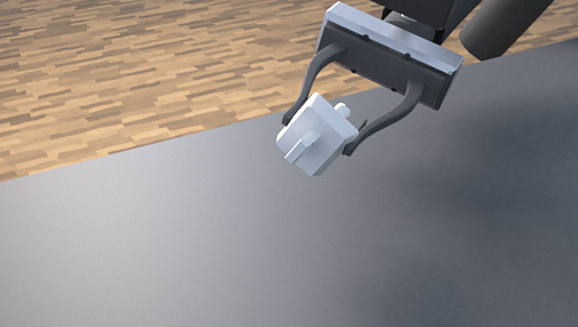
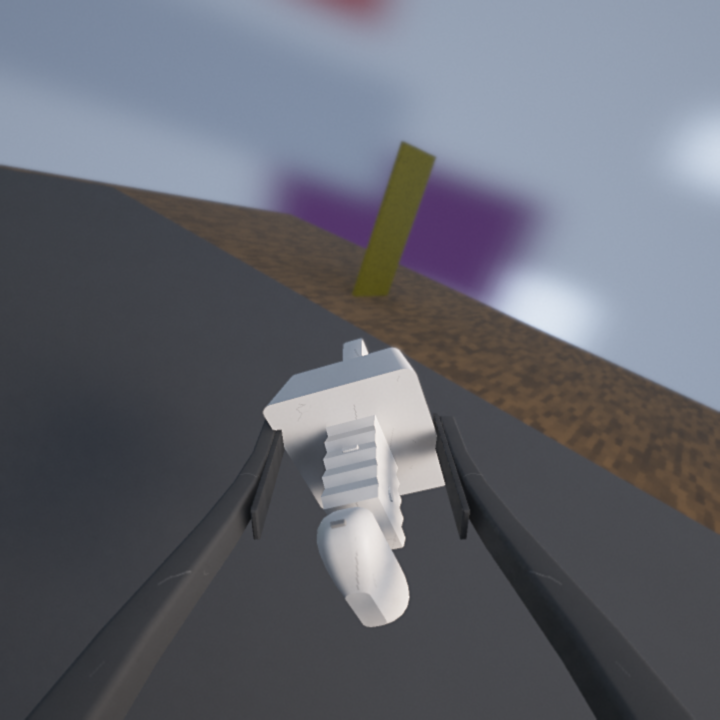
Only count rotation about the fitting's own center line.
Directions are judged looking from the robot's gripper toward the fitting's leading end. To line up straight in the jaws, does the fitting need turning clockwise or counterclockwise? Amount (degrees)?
Clockwise, 19°

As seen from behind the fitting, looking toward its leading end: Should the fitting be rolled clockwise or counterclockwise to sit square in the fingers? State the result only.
Clockwise

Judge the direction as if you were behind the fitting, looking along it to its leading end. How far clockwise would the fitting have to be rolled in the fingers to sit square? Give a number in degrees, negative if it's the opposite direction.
19

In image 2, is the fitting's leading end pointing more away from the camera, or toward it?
Away
